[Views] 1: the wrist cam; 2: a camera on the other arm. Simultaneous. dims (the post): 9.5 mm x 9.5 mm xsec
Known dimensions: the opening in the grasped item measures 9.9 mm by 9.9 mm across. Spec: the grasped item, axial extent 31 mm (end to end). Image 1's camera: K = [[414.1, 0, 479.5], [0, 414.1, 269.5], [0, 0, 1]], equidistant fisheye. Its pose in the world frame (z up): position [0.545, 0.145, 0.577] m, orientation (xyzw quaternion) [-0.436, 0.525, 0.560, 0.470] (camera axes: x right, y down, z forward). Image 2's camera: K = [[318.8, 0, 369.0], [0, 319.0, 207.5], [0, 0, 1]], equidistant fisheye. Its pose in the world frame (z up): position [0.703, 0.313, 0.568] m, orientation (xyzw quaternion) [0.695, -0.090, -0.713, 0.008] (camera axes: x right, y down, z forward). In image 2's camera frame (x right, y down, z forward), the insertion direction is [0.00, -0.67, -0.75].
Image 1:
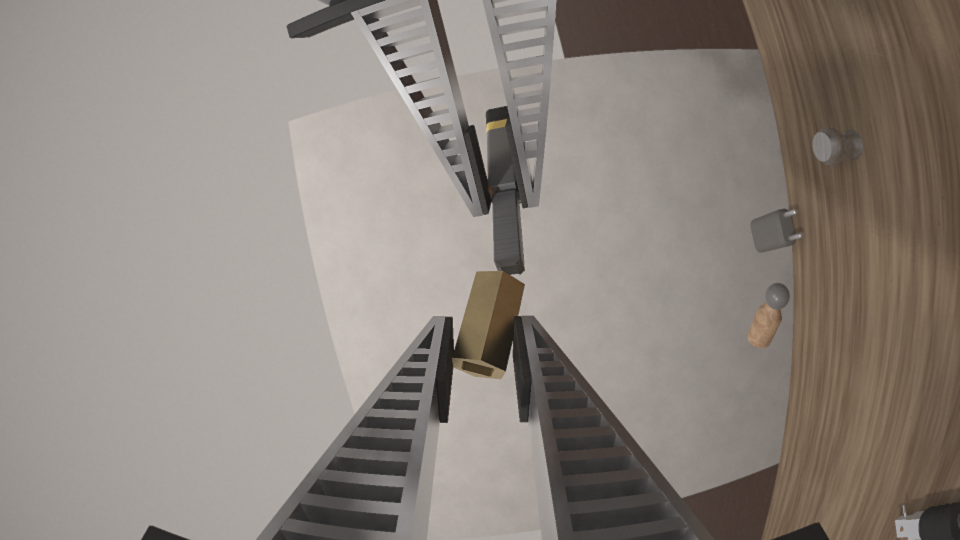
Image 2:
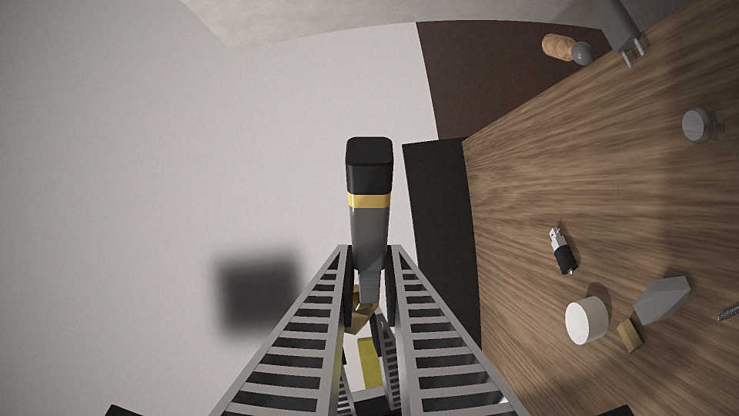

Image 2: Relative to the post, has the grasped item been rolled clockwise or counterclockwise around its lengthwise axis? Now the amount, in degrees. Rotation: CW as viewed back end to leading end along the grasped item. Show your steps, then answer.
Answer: Across its leading end, its midline runs from [355, 284] to [367, 315]
Matched to the post, that would run from [361, 284] to [361, 315]
So it's rolled about 21° clockwise
Answer: 21 deg clockwise
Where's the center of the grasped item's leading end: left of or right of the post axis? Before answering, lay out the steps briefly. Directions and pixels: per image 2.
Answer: Leading end at [361, 299], post at [369, 296]
Gap along the axis ≈ 4.7 mm
Pushed straight on, it lands at [361, 295]
Its miss has a component of 8.1 px left
Scale that way ≈ 1.99 px/mm
Offset = 8.1 / 1.99 = 4.1 mm
Answer: left
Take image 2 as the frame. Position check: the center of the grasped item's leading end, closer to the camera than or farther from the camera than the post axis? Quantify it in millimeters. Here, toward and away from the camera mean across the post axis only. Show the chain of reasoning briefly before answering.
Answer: Image 2: leading end at [361, 299], post at [369, 296]
Image 1: leading end at [498, 283], post at [509, 270]
Let g be the gap along the axis, d the offset away from image 2's camera, and s the offset to the right in image 2
s ≈ -4.1 mm
In image 2 it looks 1.9 mm out along the axis: 0.44 g - 0.9 d - 0.03 s = 1.9
In image 1 it looks 4.3 mm out along the axis: 0.83 g + 0.56 d - 0.08 s = 4.3
Solving: g = 4.6 mm, d = 0.3 mm
Answer: 0.3 mm farther
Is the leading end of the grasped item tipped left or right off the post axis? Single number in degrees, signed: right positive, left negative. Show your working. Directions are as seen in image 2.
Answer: Leading end at [361, 299]
20 mm back along its center line: [353, 314]
If it were straight, that would be at [362, 314]
The difference has a component of 8.5 px left
At about 1.76 px/mm, that's 8.5 / 1.76 = 4.8 mm
Its back end leans asin(4.8 / 20) = 14° that way, so its leading end points right
Answer: 14
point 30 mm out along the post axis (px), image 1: [513, 350]
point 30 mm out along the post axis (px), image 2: [369, 318]
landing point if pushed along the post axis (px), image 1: [498, 272]
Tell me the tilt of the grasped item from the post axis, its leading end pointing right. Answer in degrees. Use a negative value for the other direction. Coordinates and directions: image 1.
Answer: 14
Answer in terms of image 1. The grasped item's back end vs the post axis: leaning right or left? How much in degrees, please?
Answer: 14 deg left
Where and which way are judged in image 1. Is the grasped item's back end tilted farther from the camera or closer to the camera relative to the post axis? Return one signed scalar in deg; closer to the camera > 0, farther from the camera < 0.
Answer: -3
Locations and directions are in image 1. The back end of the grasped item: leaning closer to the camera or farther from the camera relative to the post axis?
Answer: farther
